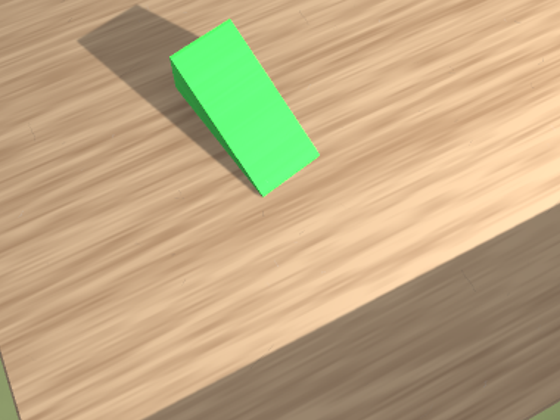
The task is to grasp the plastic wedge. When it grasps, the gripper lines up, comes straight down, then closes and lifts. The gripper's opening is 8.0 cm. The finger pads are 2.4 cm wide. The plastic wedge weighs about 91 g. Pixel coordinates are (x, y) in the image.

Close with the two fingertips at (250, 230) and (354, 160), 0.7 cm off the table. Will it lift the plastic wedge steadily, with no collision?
No.
